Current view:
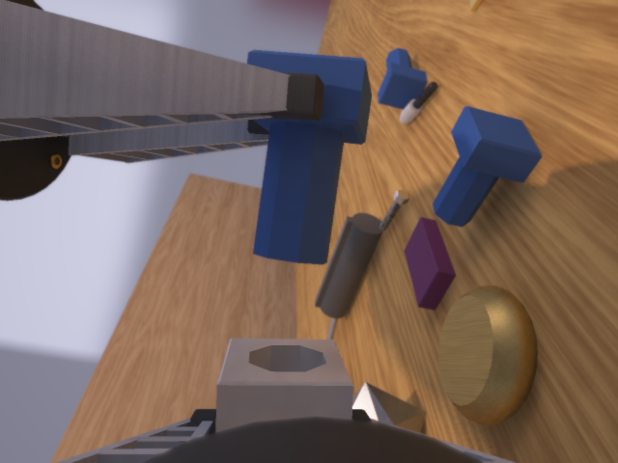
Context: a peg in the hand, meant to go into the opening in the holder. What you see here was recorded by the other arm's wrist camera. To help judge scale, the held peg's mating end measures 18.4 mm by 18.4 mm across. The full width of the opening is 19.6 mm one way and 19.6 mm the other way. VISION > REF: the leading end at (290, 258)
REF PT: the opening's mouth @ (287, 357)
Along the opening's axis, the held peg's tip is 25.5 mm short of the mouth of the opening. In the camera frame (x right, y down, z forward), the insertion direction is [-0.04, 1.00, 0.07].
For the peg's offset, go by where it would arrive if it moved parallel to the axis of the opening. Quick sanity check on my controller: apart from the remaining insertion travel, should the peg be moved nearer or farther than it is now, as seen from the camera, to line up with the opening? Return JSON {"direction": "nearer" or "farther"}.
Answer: {"direction": "nearer"}
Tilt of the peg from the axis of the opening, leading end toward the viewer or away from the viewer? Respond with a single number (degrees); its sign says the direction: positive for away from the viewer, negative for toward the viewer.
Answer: -3
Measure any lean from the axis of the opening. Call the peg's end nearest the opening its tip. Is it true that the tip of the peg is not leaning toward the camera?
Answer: No
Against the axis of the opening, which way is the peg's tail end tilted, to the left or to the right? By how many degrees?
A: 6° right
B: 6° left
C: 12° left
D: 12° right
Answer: A
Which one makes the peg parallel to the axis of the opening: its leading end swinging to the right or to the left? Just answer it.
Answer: right
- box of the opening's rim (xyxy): [248, 345, 325, 371]
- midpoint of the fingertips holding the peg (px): (331, 113)
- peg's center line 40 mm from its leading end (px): (311, 106)
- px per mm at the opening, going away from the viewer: 1.3
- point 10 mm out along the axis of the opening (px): (288, 319)
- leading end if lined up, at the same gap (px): (290, 260)
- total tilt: 6°
